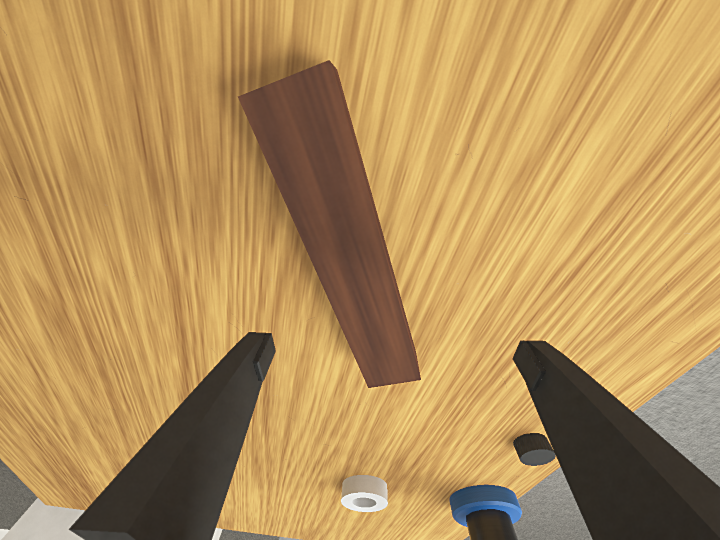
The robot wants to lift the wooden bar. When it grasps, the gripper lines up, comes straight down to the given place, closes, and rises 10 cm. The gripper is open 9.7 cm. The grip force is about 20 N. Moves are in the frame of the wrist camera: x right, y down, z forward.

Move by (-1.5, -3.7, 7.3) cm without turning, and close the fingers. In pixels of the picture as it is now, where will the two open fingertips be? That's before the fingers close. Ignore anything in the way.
(286, 259) and (429, 262)

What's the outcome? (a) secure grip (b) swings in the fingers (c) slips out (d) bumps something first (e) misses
a

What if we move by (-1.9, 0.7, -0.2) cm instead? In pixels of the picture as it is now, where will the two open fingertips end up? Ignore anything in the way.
(224, 361) and (469, 369)

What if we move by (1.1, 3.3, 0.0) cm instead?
(301, 422) and (543, 432)

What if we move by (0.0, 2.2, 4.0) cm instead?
(297, 362) and (472, 368)

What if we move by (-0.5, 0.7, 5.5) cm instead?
(293, 328) and (453, 333)

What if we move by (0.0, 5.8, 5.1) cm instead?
(301, 415) and (464, 422)

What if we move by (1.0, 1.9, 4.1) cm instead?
(315, 355) and (490, 361)

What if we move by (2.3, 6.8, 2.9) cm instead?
(337, 457) and (528, 465)

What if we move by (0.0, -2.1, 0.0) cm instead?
(275, 291) and (516, 297)
